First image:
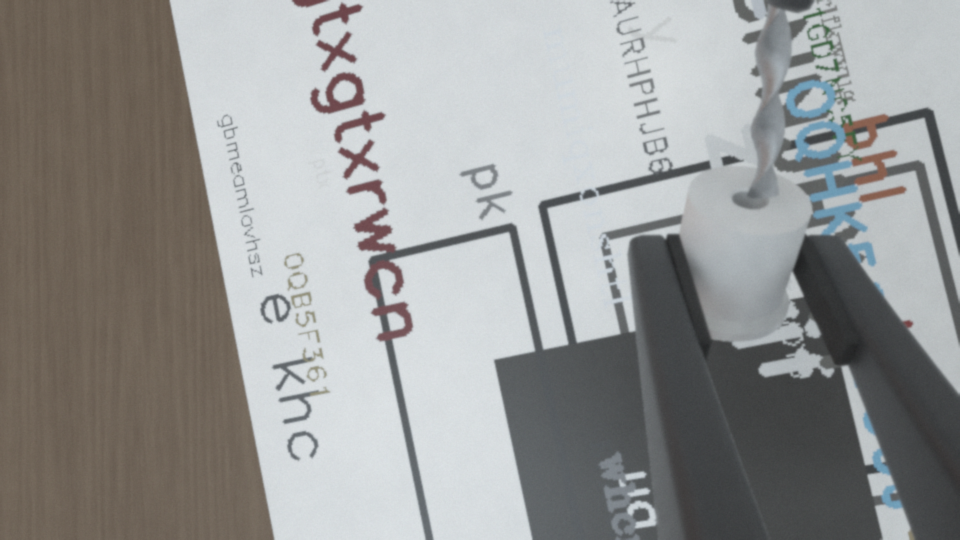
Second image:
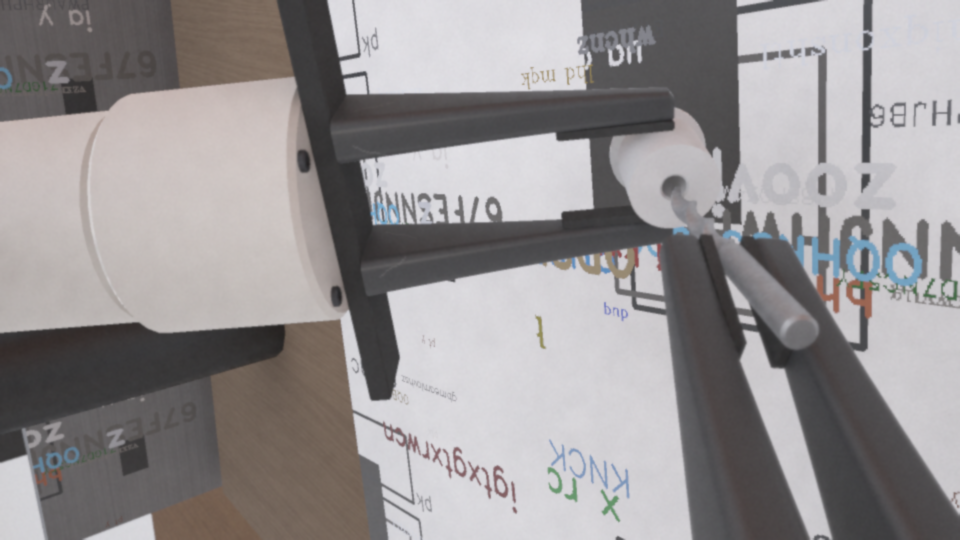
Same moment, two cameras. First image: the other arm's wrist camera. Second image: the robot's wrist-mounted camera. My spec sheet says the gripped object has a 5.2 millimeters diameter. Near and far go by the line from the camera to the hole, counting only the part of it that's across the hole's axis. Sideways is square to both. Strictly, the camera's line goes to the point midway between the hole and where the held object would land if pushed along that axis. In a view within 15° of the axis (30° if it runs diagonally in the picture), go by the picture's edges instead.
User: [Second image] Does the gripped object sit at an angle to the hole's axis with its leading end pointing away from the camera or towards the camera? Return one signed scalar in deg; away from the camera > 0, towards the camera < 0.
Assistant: 8
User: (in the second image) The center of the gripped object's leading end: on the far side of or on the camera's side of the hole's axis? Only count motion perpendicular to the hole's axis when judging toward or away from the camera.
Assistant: far side
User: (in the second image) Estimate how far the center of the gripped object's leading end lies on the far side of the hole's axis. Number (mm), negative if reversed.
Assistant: 2.1
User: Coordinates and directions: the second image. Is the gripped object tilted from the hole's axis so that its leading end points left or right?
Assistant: left
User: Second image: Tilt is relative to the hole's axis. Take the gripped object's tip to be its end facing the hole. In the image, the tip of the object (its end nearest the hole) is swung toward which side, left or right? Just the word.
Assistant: left
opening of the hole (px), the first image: (749, 198)
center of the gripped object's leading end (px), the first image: (762, 194)
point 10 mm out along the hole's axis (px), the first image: (763, 147)
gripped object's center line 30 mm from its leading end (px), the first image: (775, 21)
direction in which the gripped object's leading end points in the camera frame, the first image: [0.16, 0.78, 0.61]
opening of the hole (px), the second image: (674, 187)
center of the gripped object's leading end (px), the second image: (676, 197)
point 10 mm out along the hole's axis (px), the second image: (684, 206)
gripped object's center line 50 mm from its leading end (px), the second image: (748, 276)
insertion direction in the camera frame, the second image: [0.02, -0.49, 0.87]
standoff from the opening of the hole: 0.6 mm
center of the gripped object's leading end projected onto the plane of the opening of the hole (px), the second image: (675, 196)
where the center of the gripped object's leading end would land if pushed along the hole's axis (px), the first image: (761, 197)
